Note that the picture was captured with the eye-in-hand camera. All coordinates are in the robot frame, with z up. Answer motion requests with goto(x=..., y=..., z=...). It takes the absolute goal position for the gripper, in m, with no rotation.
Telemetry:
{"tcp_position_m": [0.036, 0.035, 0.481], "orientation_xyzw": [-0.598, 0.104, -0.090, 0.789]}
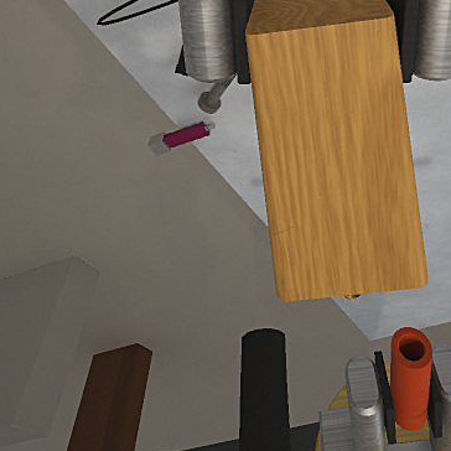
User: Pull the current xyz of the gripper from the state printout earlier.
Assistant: [0.036, 0.035, 0.481]
